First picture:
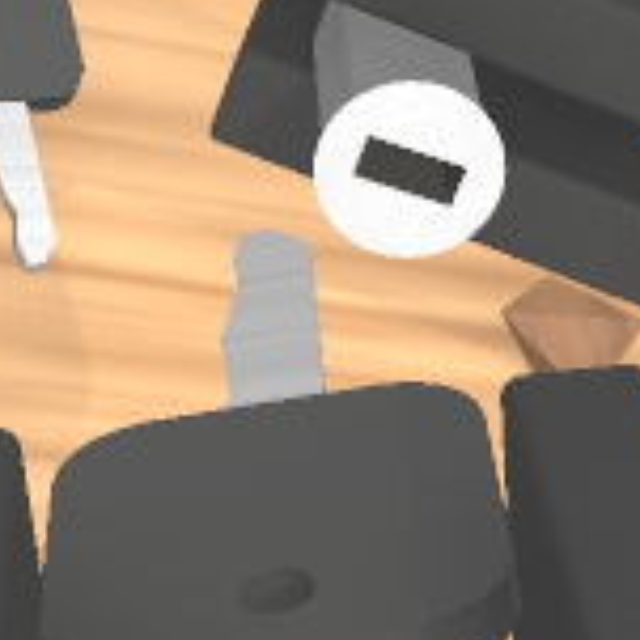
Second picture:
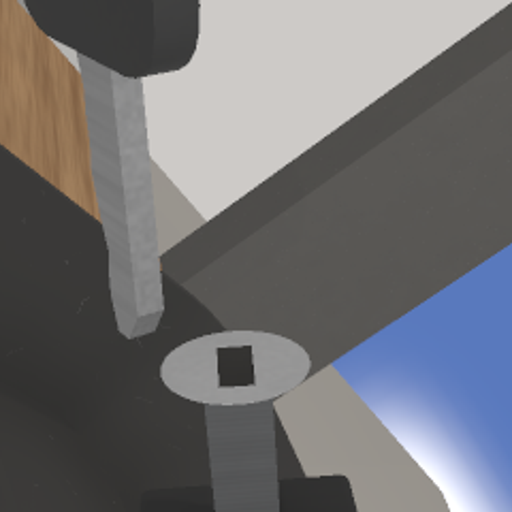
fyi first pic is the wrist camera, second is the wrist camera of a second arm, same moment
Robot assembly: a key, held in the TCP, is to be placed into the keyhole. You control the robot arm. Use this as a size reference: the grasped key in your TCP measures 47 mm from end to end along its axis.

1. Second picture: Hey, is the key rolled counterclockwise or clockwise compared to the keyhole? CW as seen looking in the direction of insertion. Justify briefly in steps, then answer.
Across its tip, its midline runs from (124, 334) to (149, 327)
Matched to the keyhole, that would run from (122, 331) to (151, 330)
So it's rolled about 29° counterclockwise
Answer: Counterclockwise

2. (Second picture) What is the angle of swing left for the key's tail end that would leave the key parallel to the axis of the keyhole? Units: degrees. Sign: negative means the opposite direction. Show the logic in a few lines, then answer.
Tip at (136, 331)
20 mm back along its center line: (110, 98)
If it were straight, that would be at (105, 98)
The difference has a component of 5.4 px right
At about 13.13 px/mm, that's 5.4 / 13.13 = 0.4 mm
Its tail end leans asin(0.4 / 20) = 1° that way, so its tip points left
Answer: 1

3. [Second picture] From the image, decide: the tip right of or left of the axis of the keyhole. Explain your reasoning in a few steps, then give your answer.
Tip at (136, 331), keyhole at (235, 366)
Gap along the axis ≈ 0.2 mm
Pushed straight in, it lands at (137, 332)
Its miss has a component of 94.2 px left
Scale that way ≈ 11.86 px/mm
Offset = 94.2 / 11.86 = 7.9 mm
Answer: Left

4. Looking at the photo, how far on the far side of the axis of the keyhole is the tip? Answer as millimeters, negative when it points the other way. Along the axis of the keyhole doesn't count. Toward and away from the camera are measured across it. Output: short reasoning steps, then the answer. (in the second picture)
The second picture: tip at (136, 331), keyhole at (235, 366)
The first picture: tip at (261, 248), keyhole at (409, 171)
Let g be the gap along the axis, d the offset away from the second picture's camera, and s the offset to the right in the second picture
s ≈ -7.9 mm
In the second picture it looks 3.6 mm out along the axis: 0.87 g + 0.48 d + 0.02 s = 3.6
In the first picture it looks -10.3 mm across the axis (right is positive): -0.89 d + 0.45 s = -10.3
Solving: g = 0.1 mm, d = 7.6 mm
Answer: 7.6

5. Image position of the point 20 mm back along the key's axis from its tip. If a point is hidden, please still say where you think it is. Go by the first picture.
(269, 398)

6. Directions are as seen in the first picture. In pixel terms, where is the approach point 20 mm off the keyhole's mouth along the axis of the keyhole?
(434, 319)

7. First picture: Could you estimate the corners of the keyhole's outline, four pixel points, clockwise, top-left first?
(367, 134), (467, 167), (450, 206), (351, 174)

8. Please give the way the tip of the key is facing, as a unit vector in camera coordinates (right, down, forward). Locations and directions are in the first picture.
[-0.10, -0.52, 0.85]

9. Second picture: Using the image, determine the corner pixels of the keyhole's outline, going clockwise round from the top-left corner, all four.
(216, 347), (251, 345), (255, 385), (218, 388)

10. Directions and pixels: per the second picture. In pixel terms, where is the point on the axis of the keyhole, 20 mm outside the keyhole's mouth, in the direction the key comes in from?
(215, 125)

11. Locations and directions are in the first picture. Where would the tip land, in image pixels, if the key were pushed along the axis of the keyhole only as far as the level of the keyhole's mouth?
(261, 247)

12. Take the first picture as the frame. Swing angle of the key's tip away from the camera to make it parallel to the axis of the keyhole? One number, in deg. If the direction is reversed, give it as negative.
-1
